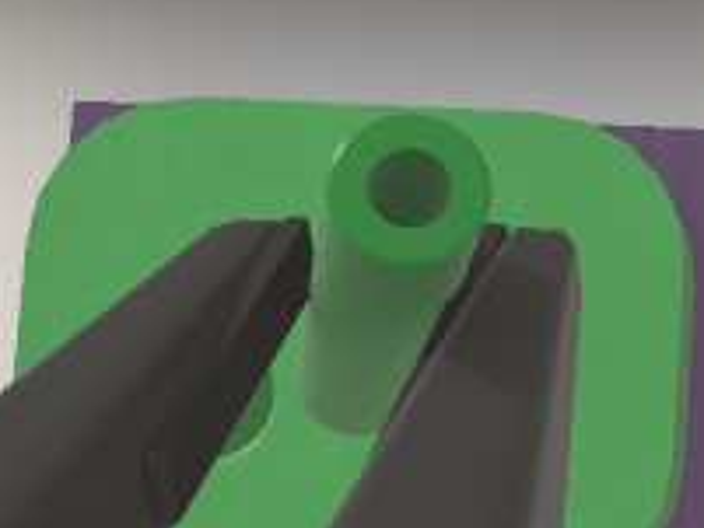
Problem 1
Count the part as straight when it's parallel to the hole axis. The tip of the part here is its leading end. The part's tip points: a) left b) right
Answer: a
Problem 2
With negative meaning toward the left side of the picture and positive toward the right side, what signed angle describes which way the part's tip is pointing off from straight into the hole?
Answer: -12°
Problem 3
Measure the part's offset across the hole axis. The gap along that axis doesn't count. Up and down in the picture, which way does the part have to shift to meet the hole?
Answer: Down
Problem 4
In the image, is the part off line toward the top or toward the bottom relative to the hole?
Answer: Toward the top
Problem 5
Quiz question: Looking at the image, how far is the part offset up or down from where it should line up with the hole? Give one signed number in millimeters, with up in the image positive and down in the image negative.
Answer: +1 mm
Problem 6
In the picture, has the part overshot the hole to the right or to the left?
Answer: It has overshot to the right.
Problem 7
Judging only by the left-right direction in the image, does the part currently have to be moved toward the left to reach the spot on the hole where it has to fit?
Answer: Yes
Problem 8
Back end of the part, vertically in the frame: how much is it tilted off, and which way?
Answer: 8°, up
